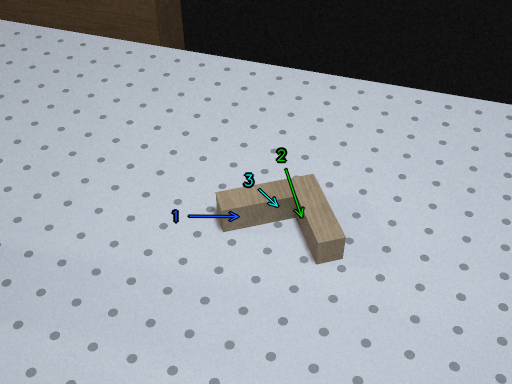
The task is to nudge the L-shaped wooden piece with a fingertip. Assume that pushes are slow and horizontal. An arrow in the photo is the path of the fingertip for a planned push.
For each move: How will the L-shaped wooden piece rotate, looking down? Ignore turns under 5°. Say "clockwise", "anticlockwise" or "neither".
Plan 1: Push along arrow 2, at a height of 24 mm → clockwise
